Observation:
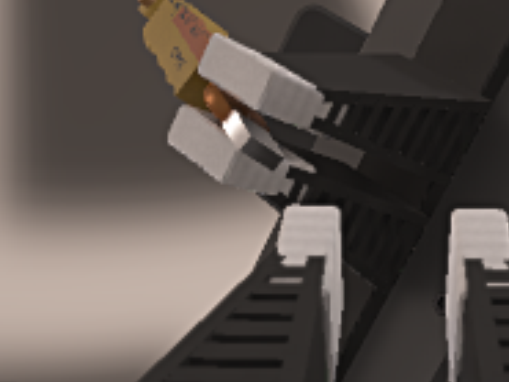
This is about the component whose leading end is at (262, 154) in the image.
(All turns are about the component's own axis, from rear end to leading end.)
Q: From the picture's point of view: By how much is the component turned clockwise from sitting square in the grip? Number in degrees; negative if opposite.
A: +10
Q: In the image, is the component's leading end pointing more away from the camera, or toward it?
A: Toward
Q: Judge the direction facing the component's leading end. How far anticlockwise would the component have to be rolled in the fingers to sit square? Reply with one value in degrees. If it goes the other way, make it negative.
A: +10
